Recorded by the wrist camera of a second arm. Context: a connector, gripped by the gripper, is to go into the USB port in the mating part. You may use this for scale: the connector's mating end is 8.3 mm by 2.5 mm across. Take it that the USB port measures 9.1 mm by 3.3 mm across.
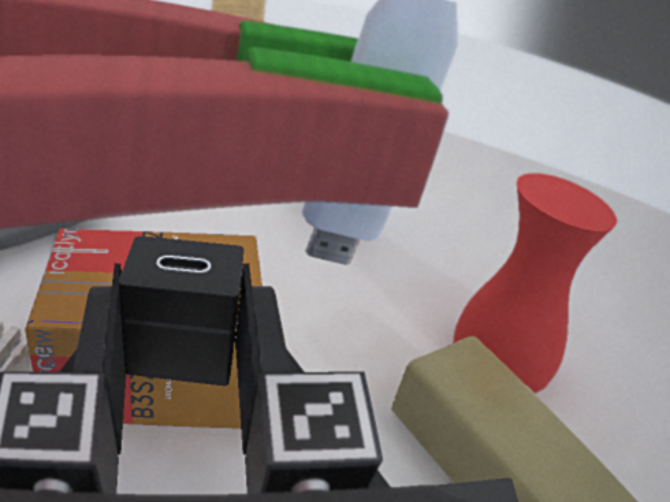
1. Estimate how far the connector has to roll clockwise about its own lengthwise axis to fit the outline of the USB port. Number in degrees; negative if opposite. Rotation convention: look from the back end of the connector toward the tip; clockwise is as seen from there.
2
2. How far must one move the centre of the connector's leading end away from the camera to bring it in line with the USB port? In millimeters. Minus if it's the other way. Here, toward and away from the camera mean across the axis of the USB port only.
3
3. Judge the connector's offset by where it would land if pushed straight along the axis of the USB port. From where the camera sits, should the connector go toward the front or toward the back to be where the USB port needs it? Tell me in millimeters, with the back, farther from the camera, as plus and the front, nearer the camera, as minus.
+3 mm
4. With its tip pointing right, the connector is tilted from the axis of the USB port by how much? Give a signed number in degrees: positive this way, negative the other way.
-9
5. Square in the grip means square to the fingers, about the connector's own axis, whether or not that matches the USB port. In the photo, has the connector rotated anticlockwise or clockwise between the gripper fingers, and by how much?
It has rotated 6° clockwise between the fingers.
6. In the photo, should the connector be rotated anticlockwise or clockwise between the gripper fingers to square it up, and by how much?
It should be rotated 6° anticlockwise between the fingers.
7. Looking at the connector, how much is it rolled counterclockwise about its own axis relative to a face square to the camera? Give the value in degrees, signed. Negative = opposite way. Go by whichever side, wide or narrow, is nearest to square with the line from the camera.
17
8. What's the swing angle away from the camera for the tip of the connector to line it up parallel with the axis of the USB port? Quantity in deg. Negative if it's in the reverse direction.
-1
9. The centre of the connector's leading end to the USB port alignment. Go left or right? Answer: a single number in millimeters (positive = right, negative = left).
-25
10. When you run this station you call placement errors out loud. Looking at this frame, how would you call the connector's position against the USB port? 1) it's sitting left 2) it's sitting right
2
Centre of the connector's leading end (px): (327, 257)
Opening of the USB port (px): (183, 263)
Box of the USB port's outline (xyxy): [159, 257, 208, 270]
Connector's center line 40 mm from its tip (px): (409, 38)
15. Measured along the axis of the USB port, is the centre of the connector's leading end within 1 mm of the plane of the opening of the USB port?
No
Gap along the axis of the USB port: 7 mm
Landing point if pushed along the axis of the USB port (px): (321, 290)
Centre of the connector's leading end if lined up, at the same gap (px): (184, 231)
